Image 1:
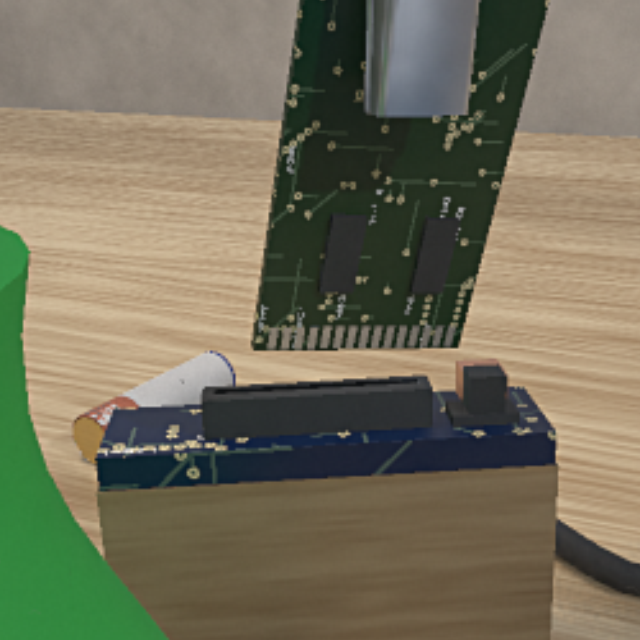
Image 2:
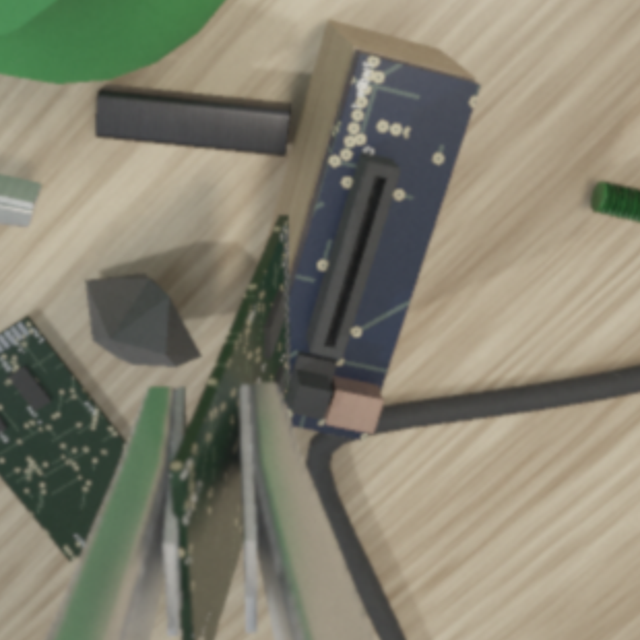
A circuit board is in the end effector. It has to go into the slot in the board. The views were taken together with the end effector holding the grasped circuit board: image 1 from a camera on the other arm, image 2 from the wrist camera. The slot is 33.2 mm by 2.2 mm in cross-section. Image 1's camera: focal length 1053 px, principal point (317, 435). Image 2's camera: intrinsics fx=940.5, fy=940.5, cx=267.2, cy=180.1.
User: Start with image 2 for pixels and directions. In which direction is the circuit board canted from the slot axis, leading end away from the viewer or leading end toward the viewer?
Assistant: toward
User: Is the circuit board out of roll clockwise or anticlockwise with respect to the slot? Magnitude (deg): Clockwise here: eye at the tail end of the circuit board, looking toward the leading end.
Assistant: 15° anticlockwise
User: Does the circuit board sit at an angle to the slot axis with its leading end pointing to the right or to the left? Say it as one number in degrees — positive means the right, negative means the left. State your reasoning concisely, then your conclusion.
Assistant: Leading end at (284, 302)
50 mm back along its center line: (210, 514)
If it were straight, that would be at (318, 475)
The difference has a component of 117.5 px to the left
At about 8.49 px/mm, that's 117.5 / 8.49 = 13.8 mm
Its tail end leans asin(13.8 / 50) = 16° that way, so its leading end points to the right
=> 16
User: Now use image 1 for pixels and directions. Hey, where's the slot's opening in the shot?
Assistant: (316, 386)
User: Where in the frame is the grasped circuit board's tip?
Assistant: (357, 347)
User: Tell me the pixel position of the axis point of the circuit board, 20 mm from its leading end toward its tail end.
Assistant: (383, 221)
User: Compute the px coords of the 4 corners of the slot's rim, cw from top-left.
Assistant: (214, 389), (416, 378), (418, 382), (213, 394)
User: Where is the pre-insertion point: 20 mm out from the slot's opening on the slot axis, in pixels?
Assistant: (310, 264)
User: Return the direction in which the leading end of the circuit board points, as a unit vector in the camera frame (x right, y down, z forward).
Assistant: [-0.16, 0.82, 0.54]
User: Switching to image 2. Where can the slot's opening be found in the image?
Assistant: (354, 264)
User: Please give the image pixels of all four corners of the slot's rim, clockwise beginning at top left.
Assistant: (375, 175), (387, 177), (334, 348), (323, 346)
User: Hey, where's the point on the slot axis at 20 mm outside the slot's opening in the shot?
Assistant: (373, 310)
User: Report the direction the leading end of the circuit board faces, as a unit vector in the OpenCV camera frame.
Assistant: [0.19, -0.39, 0.90]
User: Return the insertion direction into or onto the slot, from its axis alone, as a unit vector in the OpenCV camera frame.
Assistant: [-0.06, -0.28, 0.96]
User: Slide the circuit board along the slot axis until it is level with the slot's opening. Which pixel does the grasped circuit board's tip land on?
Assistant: (280, 280)
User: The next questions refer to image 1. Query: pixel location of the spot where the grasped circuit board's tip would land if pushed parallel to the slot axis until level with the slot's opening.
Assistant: (359, 409)
